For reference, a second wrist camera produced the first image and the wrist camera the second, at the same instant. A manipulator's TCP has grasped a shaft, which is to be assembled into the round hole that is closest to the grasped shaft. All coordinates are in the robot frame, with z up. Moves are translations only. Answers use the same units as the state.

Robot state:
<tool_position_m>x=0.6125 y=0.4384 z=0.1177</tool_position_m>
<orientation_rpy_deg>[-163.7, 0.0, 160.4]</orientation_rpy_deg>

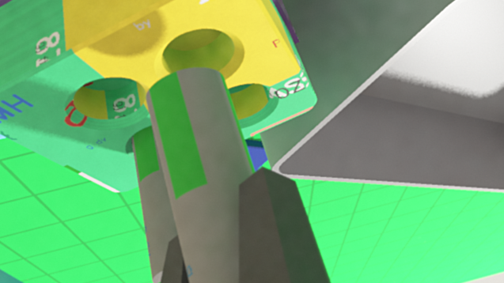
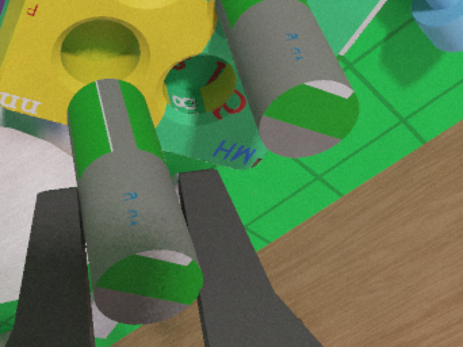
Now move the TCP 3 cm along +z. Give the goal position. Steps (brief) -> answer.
Now at x=0.6125 y=0.4384 z=0.1177
Move by x=0.0000 y=0.0000 z=0.0300
x: 0.6125 + 0.0000 = 0.6125
y: 0.4384 + 0.0000 = 0.4384
z: 0.1177 + 0.0300 = 0.1477
Final answer: x=0.6125 y=0.4384 z=0.1477
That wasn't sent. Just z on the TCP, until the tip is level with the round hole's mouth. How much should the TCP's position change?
x=0.0000 y=0.0000 z=-0.0102
